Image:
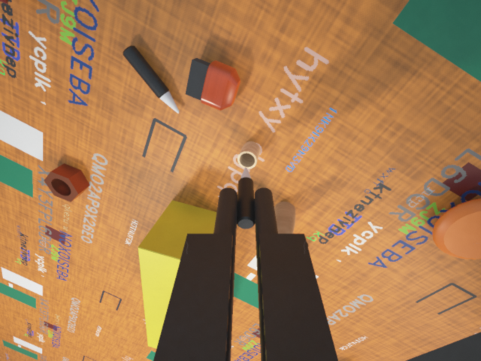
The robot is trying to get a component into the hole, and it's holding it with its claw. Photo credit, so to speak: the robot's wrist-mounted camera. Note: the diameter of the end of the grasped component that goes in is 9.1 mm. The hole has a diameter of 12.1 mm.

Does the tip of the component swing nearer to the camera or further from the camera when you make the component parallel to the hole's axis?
Further
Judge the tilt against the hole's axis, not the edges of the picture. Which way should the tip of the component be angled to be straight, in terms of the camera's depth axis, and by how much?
Away from the camera, 2°
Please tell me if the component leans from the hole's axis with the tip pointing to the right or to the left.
Left
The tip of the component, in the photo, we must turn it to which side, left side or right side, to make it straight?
right
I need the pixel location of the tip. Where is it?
(245, 168)
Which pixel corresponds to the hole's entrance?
(247, 160)
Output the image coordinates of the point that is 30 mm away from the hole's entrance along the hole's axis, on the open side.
(238, 181)
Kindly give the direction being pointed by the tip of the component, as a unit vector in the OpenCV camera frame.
[0.00, -0.63, 0.78]
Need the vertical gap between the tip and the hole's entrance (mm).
8.9
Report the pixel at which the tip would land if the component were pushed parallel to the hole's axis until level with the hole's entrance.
(248, 162)
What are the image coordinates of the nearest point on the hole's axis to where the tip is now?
(244, 165)
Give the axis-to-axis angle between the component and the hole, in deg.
13
